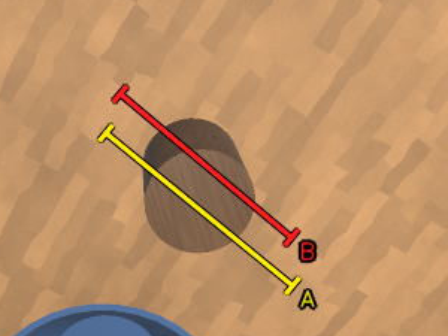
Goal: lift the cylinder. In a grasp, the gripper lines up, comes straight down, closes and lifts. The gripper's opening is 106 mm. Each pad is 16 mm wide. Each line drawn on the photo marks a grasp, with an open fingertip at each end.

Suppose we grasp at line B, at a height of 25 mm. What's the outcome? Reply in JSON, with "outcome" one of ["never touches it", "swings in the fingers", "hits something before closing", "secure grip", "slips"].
{"outcome": "secure grip"}
